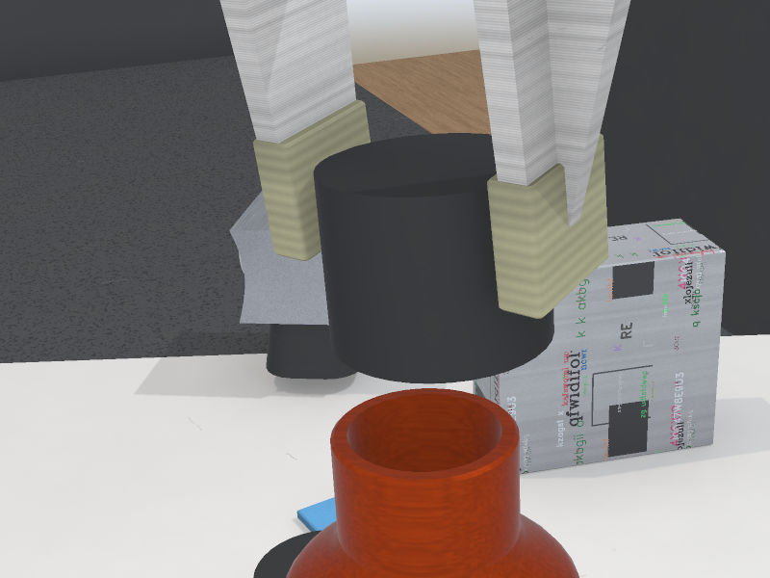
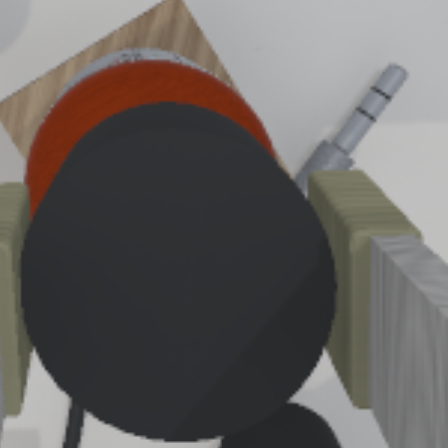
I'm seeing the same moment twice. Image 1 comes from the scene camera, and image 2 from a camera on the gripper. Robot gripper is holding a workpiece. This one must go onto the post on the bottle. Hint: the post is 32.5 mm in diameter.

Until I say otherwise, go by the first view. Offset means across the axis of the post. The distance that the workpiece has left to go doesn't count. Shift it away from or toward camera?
Toward
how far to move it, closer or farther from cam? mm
closer, 4 mm
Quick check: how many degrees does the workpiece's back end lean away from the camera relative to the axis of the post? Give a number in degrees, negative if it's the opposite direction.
1
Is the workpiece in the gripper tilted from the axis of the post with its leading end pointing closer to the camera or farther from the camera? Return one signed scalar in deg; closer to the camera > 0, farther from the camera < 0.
1
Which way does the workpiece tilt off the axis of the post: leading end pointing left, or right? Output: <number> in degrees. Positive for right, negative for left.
2
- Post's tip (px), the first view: [424, 430]
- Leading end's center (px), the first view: [441, 335]
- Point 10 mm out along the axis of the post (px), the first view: [422, 378]
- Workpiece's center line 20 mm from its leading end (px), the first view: [434, 222]
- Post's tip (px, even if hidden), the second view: [159, 228]
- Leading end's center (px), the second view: [168, 222]
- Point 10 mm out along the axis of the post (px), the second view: [162, 244]
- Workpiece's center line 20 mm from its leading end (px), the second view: [172, 261]
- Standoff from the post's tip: 16 mm
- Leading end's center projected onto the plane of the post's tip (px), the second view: [162, 198]
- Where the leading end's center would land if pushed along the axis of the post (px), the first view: [444, 419]
